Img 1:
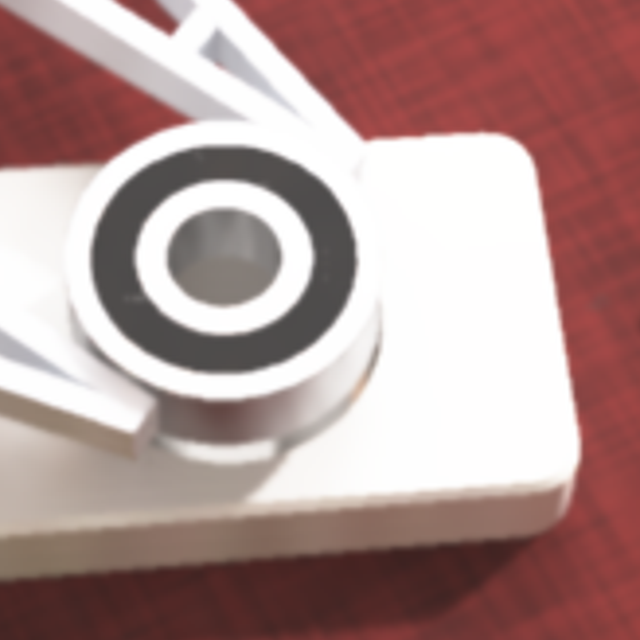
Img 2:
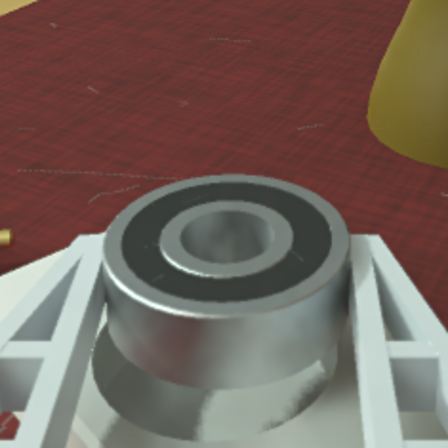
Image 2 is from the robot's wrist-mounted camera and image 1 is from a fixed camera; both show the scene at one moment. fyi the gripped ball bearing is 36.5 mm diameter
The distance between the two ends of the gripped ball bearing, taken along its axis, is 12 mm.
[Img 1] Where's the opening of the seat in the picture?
x=228, y=320
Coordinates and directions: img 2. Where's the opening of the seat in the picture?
x=215, y=346
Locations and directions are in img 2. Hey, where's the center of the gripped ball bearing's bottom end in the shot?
x=228, y=302
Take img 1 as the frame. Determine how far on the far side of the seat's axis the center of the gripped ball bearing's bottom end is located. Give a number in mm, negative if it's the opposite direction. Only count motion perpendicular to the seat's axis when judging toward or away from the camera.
-2
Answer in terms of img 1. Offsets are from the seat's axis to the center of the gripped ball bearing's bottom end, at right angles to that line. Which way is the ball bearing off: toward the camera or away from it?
Toward the camera, 2 mm.
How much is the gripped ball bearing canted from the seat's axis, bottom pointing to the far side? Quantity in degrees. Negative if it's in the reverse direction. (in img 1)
0
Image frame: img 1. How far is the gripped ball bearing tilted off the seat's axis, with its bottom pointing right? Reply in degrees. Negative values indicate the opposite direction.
0
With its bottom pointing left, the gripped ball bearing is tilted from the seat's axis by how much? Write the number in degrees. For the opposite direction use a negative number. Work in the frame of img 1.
0
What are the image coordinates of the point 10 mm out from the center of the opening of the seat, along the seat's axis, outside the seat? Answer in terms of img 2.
x=214, y=290
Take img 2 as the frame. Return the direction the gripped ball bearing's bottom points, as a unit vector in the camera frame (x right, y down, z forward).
[0.00, 0.95, 0.31]
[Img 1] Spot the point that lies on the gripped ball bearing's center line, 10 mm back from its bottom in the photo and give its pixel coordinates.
x=224, y=263
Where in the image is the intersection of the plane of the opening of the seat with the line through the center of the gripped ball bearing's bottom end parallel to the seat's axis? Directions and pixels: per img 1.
x=224, y=336
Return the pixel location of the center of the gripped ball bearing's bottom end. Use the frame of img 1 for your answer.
x=224, y=306
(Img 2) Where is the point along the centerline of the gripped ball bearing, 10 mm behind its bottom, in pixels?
x=227, y=245
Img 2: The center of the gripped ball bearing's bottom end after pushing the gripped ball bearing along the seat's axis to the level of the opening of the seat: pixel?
x=229, y=342
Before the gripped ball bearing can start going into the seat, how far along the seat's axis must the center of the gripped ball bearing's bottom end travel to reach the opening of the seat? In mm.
7 mm
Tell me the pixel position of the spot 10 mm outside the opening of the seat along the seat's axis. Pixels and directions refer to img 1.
x=228, y=279
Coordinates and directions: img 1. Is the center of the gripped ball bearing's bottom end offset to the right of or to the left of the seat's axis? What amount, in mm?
Left, 1 mm
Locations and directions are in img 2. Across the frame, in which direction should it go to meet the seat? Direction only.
left
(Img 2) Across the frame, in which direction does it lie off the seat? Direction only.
right
